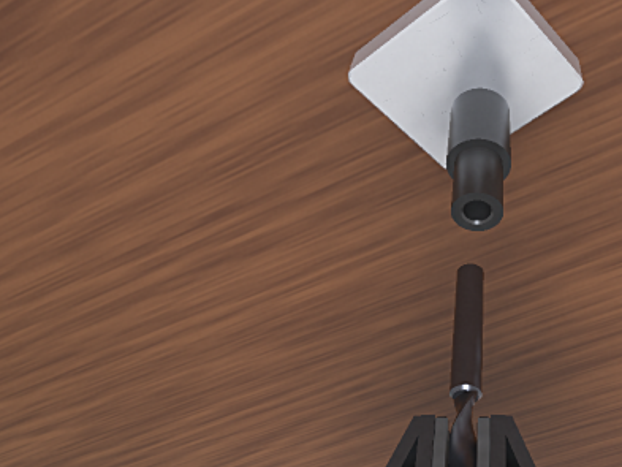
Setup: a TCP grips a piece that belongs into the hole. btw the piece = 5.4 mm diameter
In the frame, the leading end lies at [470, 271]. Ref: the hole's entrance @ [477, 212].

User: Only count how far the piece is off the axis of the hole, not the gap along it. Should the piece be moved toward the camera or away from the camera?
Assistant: toward the camera

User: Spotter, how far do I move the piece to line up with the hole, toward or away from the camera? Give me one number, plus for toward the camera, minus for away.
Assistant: +1 mm

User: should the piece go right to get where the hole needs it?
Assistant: yes

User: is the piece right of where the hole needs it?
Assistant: no

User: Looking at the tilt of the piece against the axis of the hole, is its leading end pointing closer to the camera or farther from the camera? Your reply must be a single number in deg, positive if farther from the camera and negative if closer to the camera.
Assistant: 0.0
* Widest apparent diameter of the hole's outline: 28 px
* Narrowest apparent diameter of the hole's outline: 21 px
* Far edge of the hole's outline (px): [476, 222]
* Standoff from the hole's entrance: 16 mm
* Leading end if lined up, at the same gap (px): [475, 268]
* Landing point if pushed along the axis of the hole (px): [472, 215]
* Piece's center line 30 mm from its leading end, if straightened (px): [464, 410]
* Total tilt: 0.0°
